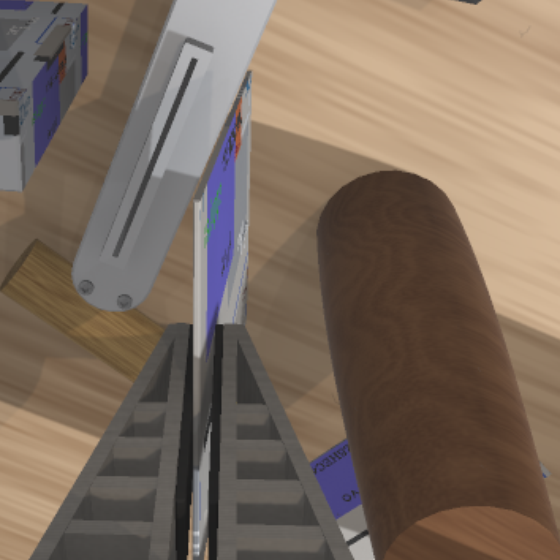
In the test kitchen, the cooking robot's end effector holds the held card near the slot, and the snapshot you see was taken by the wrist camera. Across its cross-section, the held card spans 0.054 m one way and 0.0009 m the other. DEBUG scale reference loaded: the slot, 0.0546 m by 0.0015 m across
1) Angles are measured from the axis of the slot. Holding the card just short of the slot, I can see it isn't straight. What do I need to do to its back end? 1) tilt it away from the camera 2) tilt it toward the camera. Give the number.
1

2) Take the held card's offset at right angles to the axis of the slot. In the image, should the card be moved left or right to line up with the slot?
Left

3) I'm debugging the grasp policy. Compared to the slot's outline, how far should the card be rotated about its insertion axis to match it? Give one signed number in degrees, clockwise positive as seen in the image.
22°

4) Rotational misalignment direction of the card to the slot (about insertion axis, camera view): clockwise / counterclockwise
counterclockwise

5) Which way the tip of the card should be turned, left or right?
It should be turned to the left.

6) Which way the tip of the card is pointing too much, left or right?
It points too much to the right.

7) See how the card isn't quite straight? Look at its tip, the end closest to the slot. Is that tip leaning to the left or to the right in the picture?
Right

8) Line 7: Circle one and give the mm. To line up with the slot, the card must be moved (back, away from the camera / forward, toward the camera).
Back, away from the camera, 6 mm

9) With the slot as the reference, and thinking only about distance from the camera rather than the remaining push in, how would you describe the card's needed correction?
Further from the camera

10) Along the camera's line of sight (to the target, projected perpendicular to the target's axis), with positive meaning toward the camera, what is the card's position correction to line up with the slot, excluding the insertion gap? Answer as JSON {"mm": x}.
{"mm": -6}
